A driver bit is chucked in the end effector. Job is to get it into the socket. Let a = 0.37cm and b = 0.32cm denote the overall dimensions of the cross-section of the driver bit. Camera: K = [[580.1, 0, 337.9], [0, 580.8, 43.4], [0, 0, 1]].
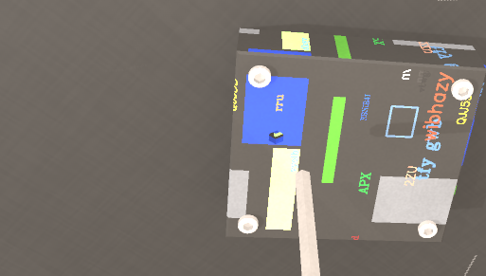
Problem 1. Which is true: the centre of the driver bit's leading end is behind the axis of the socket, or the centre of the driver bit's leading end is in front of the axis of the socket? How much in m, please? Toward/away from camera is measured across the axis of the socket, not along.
0.0000 m

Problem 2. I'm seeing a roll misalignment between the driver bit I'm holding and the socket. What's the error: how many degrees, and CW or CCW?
10° CCW

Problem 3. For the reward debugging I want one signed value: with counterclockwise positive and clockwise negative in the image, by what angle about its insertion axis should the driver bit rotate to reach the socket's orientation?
-10°

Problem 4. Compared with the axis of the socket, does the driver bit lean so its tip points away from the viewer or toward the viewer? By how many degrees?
2 degrees toward

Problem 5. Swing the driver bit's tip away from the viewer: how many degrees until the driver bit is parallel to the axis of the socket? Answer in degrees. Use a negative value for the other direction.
2
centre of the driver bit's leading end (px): [302, 175]
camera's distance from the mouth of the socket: 14.1 cm
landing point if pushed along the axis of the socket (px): [299, 136]
